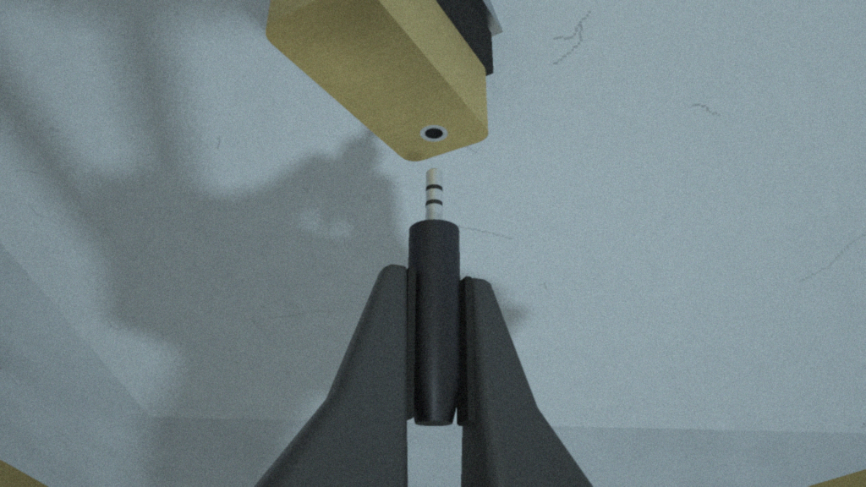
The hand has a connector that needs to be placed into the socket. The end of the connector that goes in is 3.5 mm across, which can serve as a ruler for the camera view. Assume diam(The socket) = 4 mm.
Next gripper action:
It's lined up and straight, so slide it straight in.
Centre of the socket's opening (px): (433, 133)
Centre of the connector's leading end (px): (434, 171)
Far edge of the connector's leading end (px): (434, 174)
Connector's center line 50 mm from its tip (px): (433, 414)
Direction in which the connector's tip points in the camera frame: [0.00, -0.91, 0.42]
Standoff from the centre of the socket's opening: 10 mm
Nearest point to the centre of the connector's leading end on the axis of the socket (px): (433, 171)
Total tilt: 0°
